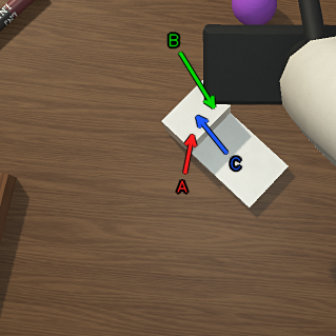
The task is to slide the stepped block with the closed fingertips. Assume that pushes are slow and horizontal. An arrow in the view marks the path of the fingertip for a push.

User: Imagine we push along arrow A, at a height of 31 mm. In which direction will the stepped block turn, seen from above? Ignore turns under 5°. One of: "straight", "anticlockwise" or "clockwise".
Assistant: clockwise
